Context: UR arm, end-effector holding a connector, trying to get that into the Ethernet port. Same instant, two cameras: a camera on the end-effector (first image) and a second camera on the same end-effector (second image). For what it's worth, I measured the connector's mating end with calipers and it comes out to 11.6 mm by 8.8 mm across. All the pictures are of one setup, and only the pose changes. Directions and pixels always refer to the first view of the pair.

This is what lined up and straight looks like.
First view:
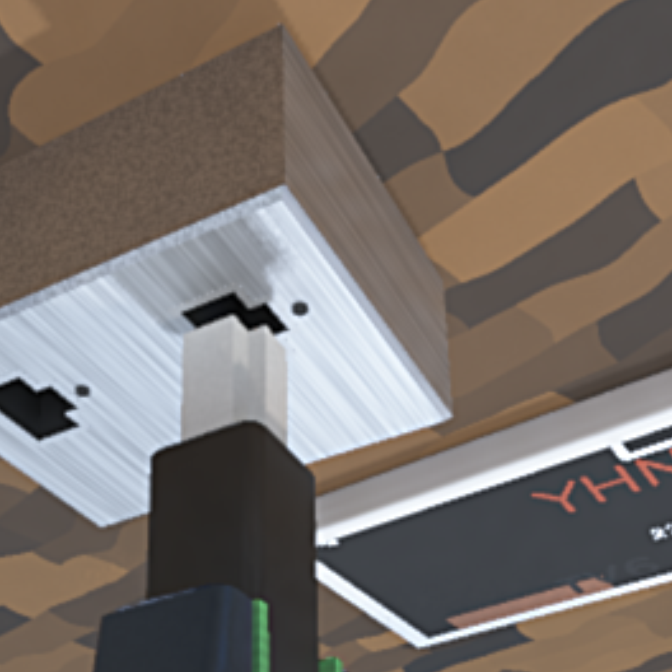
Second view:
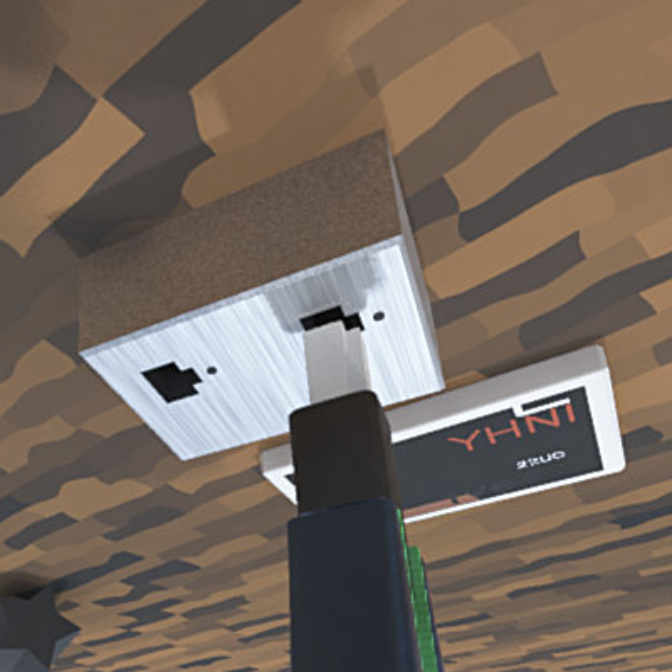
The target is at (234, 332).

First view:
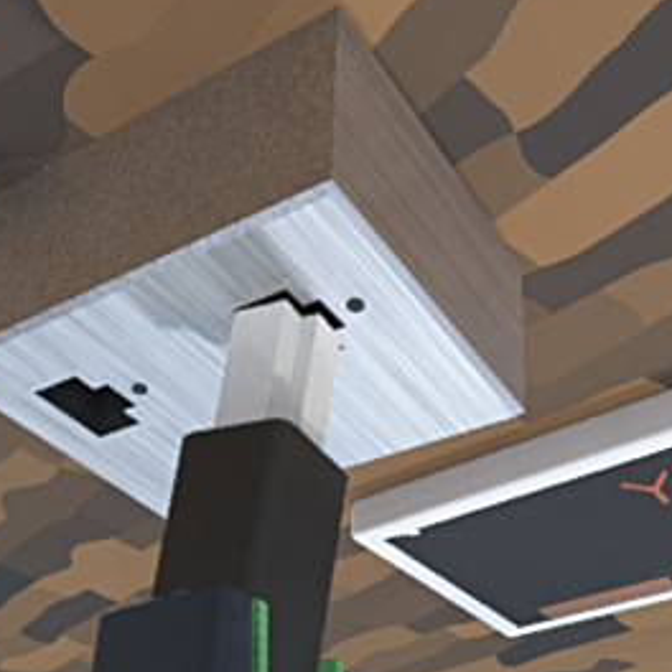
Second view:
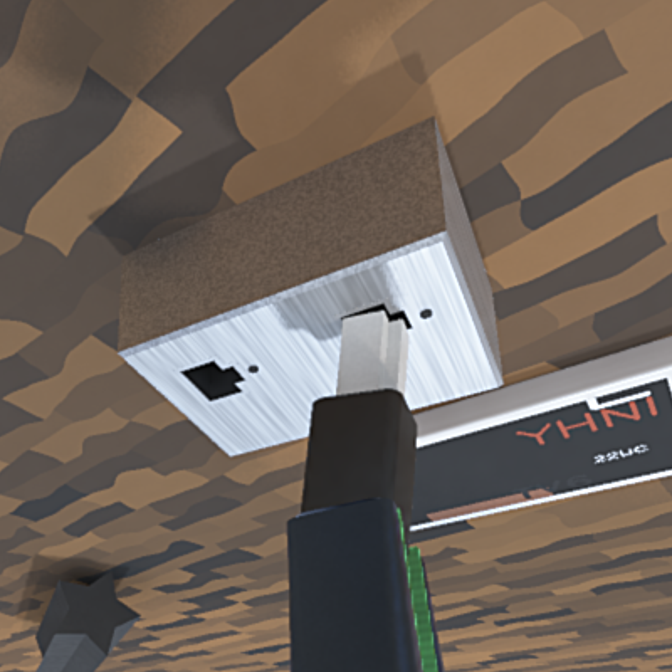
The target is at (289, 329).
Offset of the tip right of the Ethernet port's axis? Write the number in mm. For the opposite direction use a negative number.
-0.1
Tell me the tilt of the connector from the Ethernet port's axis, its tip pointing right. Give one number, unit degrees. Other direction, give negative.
6.4
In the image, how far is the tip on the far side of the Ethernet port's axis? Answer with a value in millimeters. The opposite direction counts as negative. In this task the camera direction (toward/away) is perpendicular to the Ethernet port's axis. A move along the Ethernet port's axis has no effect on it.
0.1
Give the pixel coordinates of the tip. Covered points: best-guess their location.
(288, 334)
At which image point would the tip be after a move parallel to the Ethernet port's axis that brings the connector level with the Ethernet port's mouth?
(288, 329)

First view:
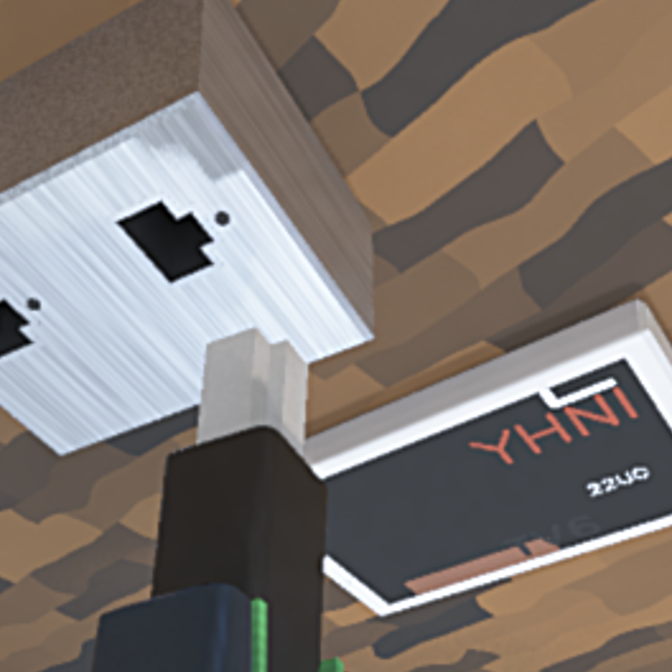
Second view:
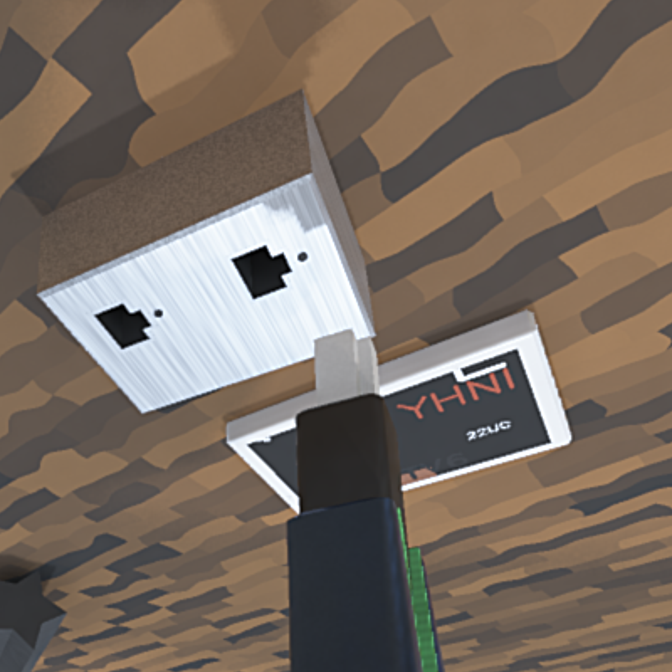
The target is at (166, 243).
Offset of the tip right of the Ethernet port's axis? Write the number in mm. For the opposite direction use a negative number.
11.8
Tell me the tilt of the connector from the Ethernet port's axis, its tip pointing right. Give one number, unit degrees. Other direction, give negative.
2.2
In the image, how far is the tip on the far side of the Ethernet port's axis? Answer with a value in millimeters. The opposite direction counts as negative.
-5.9
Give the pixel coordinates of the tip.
(256, 364)
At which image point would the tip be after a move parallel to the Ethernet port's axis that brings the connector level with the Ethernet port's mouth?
(261, 214)

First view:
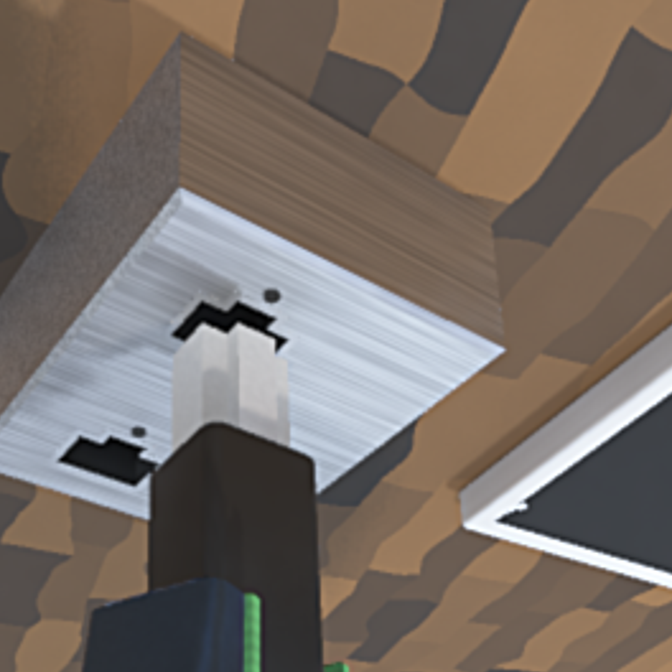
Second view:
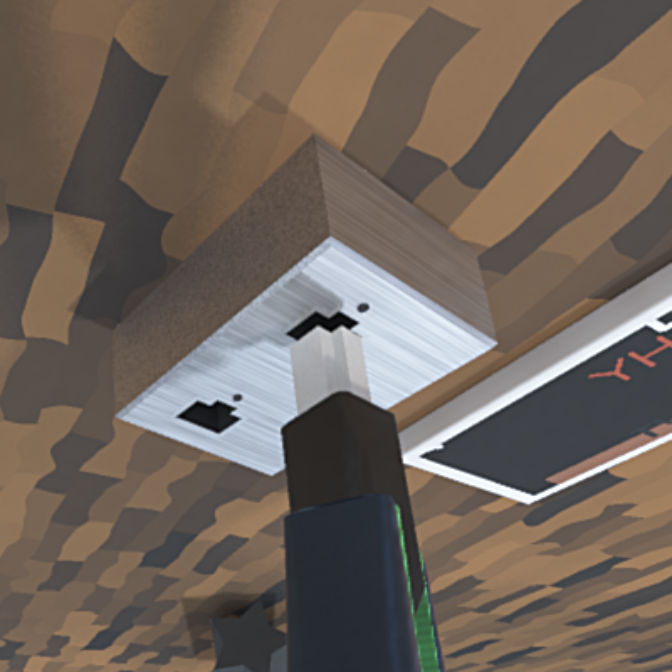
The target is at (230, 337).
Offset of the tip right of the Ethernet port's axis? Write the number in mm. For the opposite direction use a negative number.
0.0
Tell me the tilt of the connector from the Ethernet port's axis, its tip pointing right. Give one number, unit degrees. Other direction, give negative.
0.0
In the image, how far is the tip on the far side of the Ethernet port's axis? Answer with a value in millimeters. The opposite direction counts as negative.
-0.2
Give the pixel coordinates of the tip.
(230, 356)
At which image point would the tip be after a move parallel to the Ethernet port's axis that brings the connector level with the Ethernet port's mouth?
(230, 336)
